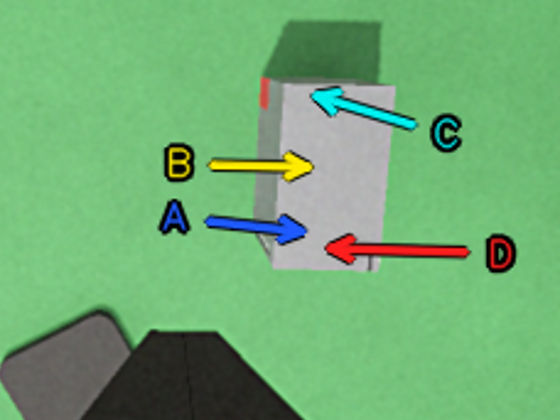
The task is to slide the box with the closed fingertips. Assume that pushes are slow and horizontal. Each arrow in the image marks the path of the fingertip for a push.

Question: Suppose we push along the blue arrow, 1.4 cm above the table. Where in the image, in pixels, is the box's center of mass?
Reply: [315, 166]

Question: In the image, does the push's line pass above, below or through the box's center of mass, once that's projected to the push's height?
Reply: Below it

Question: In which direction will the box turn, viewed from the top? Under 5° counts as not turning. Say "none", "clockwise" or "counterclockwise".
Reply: counterclockwise
